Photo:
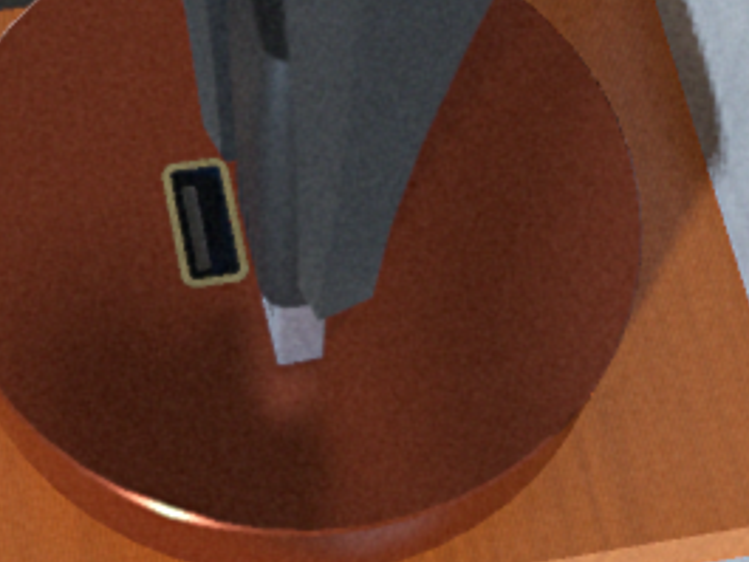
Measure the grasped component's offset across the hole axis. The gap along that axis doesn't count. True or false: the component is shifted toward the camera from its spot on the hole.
True
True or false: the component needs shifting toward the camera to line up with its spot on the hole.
False
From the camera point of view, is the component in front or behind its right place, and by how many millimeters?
In front, 9.6 mm
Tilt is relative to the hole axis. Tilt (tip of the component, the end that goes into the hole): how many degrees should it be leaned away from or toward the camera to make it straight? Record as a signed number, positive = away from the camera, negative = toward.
2°
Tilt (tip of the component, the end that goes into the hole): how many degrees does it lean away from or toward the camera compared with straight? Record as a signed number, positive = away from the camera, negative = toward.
-2°
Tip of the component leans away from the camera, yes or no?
No
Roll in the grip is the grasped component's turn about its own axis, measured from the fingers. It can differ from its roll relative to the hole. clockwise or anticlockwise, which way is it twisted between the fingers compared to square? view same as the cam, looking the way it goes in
clockwise
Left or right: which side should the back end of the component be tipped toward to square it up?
Right
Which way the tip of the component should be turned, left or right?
It should be turned to the left.
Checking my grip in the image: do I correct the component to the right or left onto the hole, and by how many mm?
Left, 8.6 mm
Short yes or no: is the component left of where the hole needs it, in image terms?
No
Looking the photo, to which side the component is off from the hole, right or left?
Right
